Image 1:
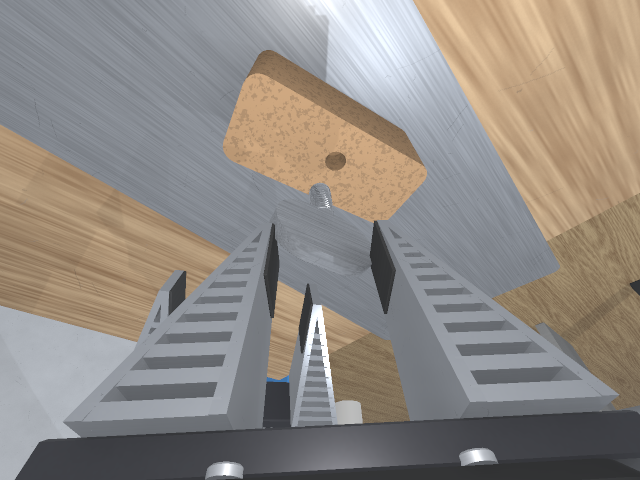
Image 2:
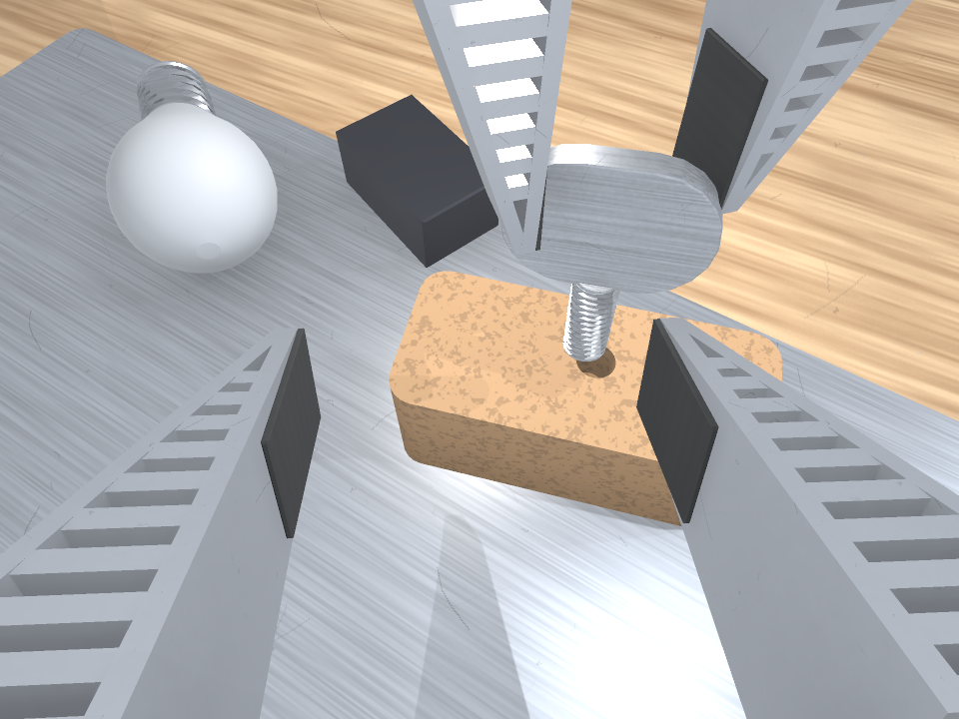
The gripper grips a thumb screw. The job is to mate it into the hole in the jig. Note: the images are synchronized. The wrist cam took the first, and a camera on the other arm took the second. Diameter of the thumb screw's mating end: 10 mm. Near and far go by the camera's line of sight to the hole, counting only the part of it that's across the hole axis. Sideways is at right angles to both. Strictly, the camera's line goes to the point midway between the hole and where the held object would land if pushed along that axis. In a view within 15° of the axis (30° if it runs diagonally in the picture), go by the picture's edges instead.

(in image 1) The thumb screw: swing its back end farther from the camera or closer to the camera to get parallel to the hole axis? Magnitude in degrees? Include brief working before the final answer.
If it were straight, the thumb screw would be seen about 35° from end-on
It's seen about 26° from end-on
Its back end leans 35 - 26 = 9° closer to the camera, so its leading end points farther from the camera
So: Farther, 9°

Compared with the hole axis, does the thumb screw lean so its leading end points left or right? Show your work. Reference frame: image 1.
Leading end at [319, 192]
30 mm back along its center line: [323, 228]
If it were straight, that would be at [322, 237]
The difference has a component of 2.3 px right
At about 2.65 px/mm, that's 2.3 / 2.65 = 0.9 mm
Its back end leans asin(0.9 / 30) = 2° that way, so its leading end points left
So: Left

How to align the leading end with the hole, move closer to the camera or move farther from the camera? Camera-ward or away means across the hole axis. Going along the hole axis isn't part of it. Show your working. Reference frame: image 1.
Image 1: leading end at [319, 192], hole at [335, 161]
Image 2: leading end at [584, 345], hole at [595, 360]
Let g be the gap along the axis, d the offset away from image 1's camera, and s the offset to the right in image 1
s ≈ -8.8 mm
In image 1 it looks 12.4 mm out along the axis: 0.49 g + 0.87 d + 0.05 s = 12.4
In image 2 it looks 2.3 mm out along the axis: 0.52 g - 0.62 d + 0.58 s = 2.3
Solving: g = 19.0 mm, d = 4.0 mm
So: Closer
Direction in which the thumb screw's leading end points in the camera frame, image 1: [-0.04, -0.58, 0.81]
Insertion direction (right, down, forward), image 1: [-0.03, -0.70, 0.72]
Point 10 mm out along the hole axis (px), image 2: [603, 340]
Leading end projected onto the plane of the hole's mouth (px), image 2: [572, 384]
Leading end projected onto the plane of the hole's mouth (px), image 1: [318, 170]
